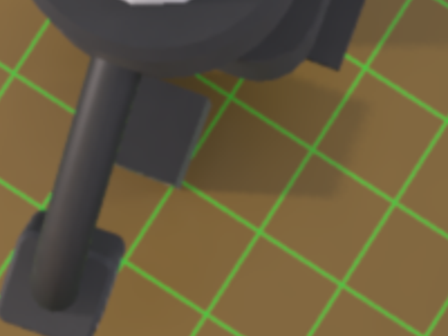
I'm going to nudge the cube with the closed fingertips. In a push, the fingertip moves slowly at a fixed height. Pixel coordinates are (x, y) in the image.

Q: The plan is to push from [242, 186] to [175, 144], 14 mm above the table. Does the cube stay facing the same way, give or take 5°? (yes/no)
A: yes
